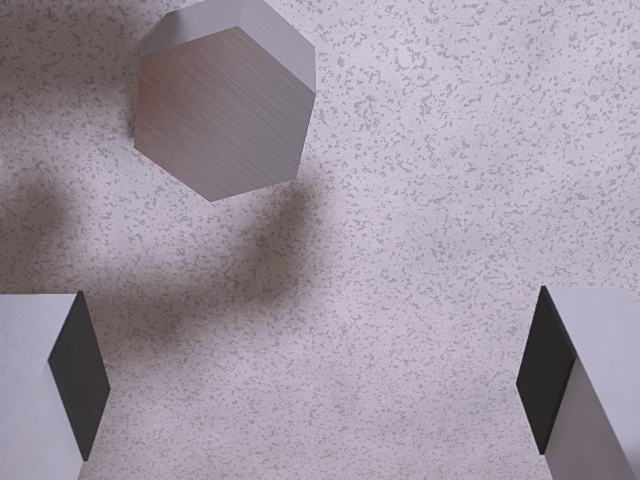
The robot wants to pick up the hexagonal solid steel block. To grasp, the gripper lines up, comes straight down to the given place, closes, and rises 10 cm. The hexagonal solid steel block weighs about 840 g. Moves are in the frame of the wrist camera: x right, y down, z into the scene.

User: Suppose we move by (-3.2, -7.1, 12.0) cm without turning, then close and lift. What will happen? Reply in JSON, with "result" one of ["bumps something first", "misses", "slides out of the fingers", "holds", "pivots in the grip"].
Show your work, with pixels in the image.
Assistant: Open fingertips: (124, 87) and (327, 86)
Their height above the table: 1.4 cm
Way in: clear.
The fingers overlap it by 2.9 cm from their tips.
Width at the pads: 5.8 cm
Once gripped, the pads press on it head-on.
Weight: about 840 g
Center of mass: (229, 94), 0.1 cm horizontally from the middle of where it's gripped
The pads can hold that.
Answer: {"result": "holds"}
